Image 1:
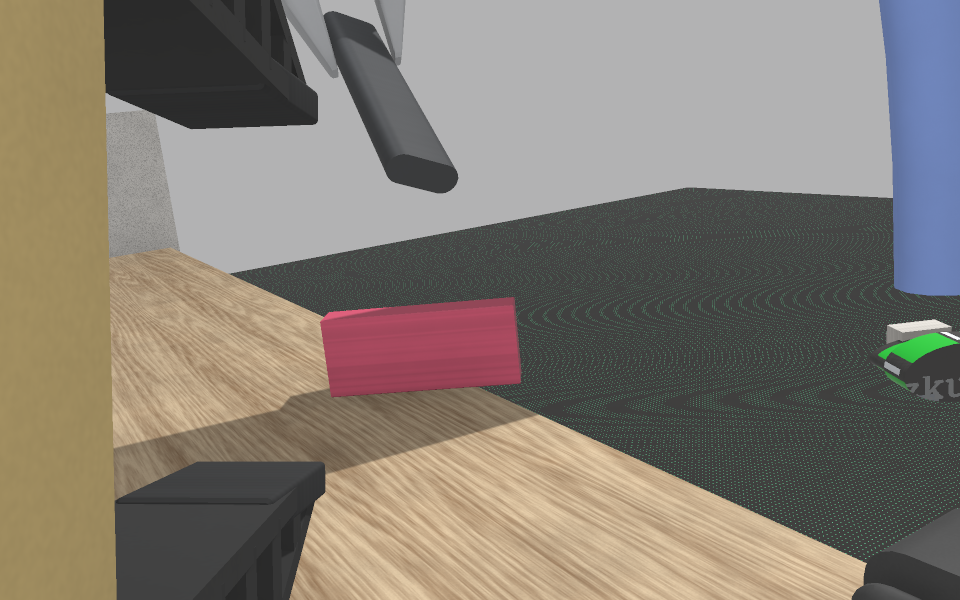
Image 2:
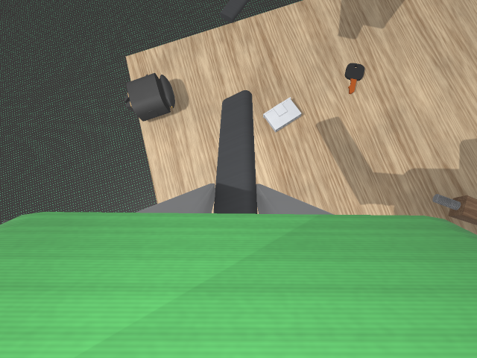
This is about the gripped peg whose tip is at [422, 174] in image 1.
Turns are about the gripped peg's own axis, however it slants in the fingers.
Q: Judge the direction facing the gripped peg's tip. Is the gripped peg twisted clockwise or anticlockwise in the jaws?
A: clockwise

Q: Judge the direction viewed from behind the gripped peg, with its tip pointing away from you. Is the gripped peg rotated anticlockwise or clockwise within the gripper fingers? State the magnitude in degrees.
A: anticlockwise, 30°
